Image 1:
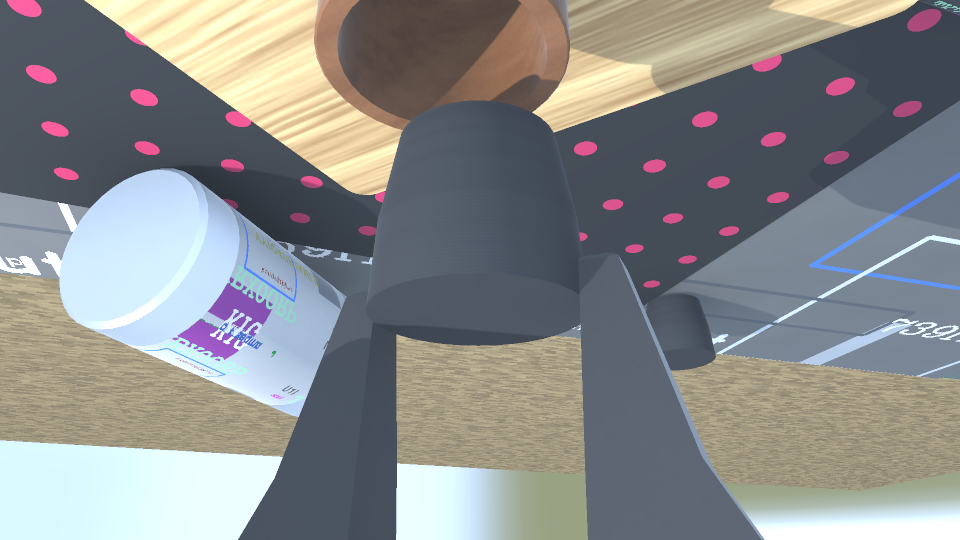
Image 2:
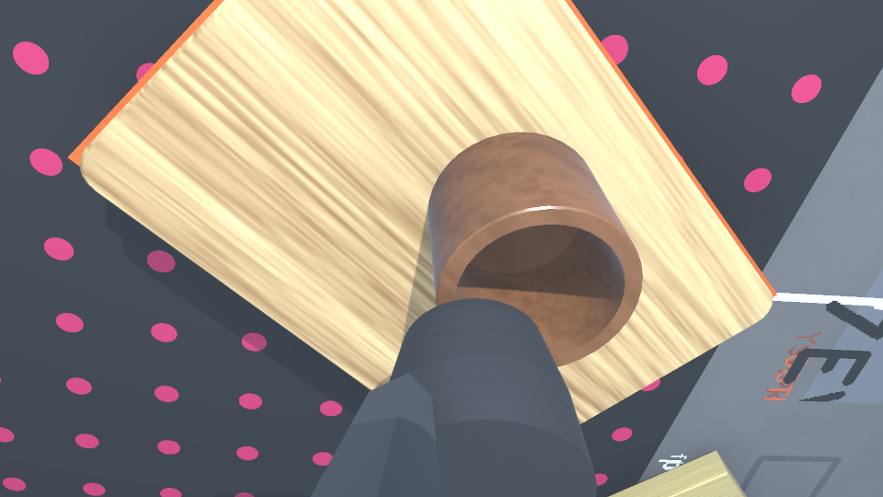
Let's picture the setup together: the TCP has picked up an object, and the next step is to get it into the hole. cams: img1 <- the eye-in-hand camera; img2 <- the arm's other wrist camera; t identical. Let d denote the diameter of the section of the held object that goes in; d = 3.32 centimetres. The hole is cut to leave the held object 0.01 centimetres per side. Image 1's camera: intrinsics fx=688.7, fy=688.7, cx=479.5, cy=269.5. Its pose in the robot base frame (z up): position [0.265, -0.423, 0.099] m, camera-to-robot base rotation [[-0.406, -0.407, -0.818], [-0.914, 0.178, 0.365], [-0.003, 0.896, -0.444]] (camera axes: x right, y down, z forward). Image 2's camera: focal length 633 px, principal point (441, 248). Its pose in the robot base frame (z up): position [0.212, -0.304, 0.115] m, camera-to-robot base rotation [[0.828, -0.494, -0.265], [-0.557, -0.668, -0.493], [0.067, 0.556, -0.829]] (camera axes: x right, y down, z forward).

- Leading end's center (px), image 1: (477, 147)
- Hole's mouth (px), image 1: (442, 59)
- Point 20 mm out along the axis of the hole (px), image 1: (439, 162)
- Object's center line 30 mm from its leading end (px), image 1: (477, 308)
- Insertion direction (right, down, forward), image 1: [0.00, -0.90, 0.44]
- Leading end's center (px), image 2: (472, 353)
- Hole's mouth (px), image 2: (539, 297)
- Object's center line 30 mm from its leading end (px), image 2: (480, 490)
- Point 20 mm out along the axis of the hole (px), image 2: (563, 370)
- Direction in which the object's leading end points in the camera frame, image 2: [0.00, -0.57, 0.82]
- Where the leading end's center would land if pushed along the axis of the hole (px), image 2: (469, 331)
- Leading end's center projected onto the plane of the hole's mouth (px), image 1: (477, 119)

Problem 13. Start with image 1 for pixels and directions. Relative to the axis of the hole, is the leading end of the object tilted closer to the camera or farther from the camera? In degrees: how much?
Closer, 4°

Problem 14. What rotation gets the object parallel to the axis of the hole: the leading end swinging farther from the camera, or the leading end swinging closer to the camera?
Farther

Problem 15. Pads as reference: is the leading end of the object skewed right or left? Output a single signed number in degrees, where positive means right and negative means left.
0

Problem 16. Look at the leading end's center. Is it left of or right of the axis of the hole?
Right

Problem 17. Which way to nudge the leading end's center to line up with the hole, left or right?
Left

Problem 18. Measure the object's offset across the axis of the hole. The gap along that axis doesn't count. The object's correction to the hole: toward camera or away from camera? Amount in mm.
Toward camera, 14.6 mm.

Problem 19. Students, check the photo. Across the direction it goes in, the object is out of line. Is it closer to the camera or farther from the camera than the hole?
Farther

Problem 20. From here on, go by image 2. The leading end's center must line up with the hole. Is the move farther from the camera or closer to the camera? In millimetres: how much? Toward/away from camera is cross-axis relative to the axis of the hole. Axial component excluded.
Closer, 4.8 mm
